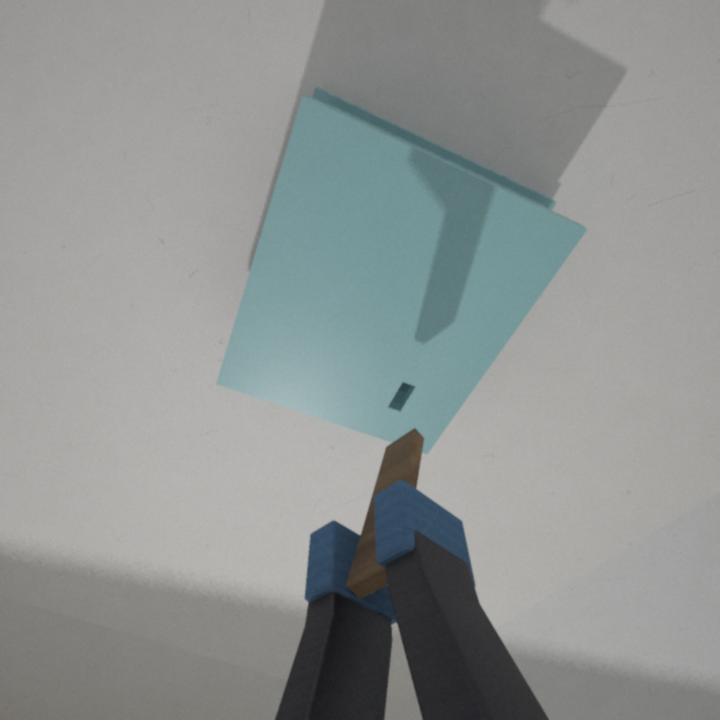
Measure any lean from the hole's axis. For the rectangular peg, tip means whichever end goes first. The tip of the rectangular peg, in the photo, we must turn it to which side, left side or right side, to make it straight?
left
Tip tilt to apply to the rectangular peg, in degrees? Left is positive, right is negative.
+9°
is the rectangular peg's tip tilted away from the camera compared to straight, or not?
yes
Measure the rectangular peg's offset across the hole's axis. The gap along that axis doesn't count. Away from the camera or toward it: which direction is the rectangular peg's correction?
Away from the camera.
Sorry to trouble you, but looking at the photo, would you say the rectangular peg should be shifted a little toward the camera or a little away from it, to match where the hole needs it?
away
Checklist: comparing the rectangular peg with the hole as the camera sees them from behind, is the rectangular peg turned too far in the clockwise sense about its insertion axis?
Yes
